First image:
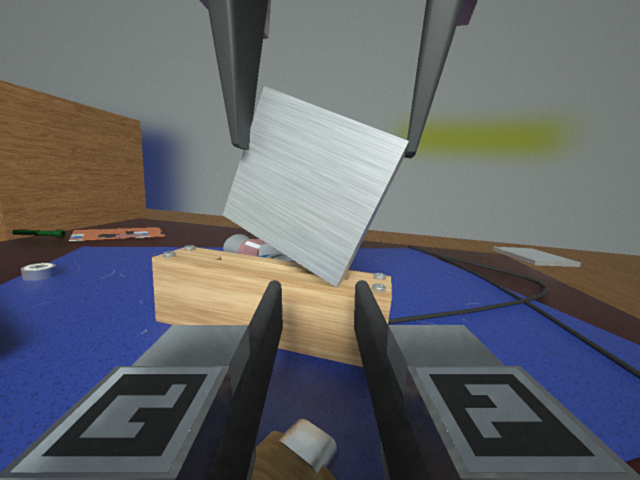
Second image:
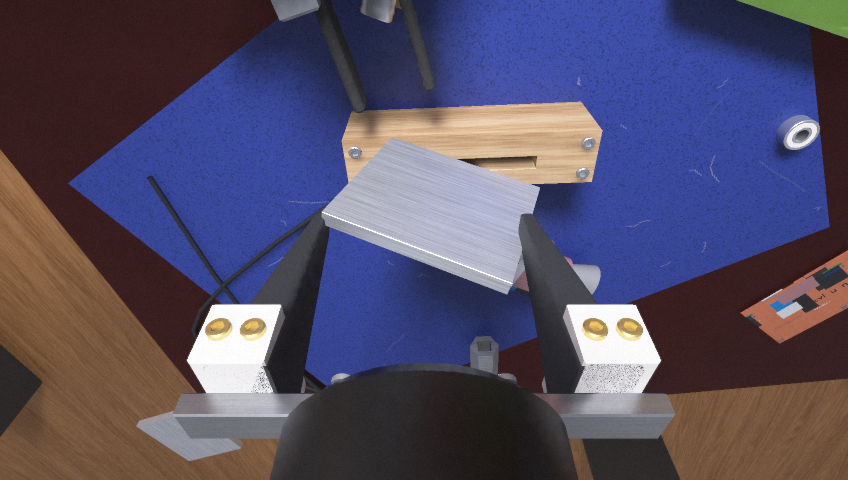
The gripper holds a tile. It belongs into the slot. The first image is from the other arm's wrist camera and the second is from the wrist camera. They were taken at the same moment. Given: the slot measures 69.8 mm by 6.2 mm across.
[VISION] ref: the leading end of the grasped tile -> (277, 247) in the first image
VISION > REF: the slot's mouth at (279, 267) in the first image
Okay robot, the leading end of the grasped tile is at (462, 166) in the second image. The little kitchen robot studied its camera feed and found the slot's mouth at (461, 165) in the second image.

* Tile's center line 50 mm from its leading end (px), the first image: (318, 144)
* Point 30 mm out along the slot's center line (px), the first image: (282, 207)
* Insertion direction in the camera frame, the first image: [-0.08, 0.97, 0.22]
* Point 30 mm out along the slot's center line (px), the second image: (466, 199)
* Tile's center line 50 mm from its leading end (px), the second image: (425, 230)
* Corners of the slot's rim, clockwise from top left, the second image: (387, 162), (537, 156), (535, 168), (388, 173)
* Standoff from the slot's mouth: 11.5 mm
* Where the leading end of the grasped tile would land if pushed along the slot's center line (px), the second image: (461, 154)
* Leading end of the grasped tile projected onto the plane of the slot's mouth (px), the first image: (276, 270)

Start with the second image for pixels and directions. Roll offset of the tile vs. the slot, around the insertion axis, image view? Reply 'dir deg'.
cw 13

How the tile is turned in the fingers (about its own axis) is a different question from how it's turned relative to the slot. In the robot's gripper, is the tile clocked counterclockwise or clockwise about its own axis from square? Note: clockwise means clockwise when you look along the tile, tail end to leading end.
Clockwise

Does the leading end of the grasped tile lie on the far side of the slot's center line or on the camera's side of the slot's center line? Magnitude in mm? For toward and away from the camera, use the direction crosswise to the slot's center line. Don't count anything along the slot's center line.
Camera's side, 5.4 mm

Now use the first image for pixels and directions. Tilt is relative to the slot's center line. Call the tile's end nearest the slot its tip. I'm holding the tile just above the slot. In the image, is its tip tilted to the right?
No
